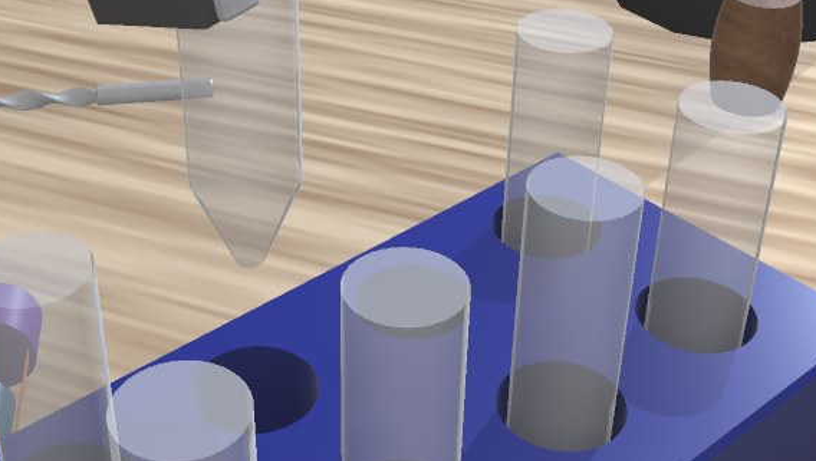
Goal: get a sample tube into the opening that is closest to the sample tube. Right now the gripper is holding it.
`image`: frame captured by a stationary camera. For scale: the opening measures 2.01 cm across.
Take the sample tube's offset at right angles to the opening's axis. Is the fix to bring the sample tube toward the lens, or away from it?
Toward the lens, 1.1 mm.

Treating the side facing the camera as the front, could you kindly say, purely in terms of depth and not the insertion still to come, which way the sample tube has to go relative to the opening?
Toward the front

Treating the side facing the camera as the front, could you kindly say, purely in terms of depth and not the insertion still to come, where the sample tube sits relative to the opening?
Behind it
